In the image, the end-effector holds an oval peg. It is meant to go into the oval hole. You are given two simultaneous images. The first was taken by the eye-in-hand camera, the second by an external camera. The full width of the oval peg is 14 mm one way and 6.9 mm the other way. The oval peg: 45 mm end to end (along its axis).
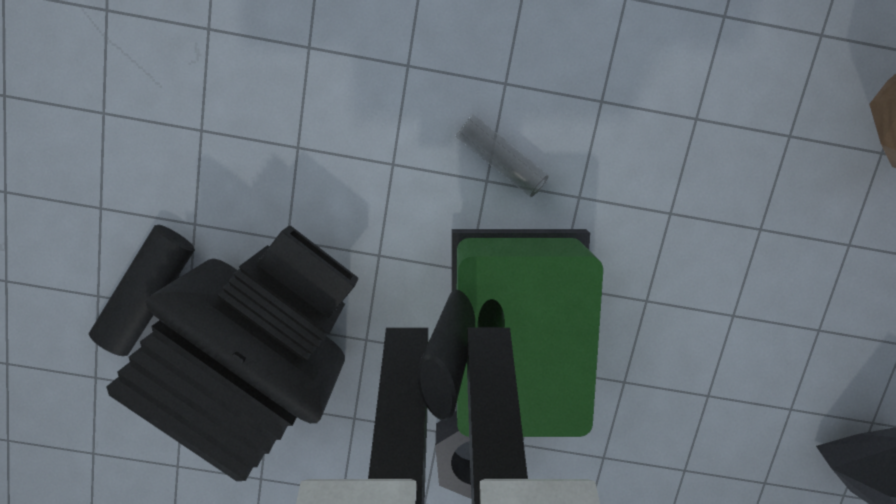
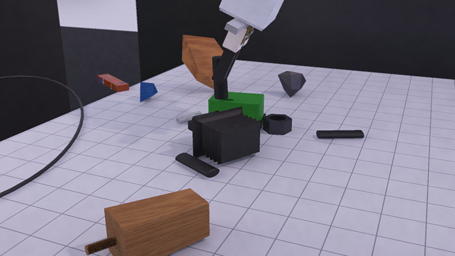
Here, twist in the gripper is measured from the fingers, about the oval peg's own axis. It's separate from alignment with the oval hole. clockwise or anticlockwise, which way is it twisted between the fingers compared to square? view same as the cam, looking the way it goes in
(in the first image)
anticlockwise

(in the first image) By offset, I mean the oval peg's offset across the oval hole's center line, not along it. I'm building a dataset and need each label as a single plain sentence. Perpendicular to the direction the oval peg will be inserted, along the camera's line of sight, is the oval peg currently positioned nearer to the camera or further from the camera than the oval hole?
It is positioned nearer to the camera.

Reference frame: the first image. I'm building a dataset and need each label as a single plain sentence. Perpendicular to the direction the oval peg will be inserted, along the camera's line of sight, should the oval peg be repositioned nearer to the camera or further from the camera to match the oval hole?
It should be repositioned further from the camera.

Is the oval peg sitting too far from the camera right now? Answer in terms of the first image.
No

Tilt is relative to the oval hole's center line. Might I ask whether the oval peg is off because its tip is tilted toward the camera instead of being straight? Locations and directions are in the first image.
No

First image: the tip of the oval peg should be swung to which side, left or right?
left

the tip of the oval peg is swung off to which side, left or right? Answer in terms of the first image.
right

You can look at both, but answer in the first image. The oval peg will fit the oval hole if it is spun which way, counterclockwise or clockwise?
clockwise

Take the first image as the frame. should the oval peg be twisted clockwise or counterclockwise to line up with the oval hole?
clockwise

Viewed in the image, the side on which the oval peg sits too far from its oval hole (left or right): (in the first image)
Left

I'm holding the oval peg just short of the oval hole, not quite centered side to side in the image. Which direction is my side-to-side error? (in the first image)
Leftward.
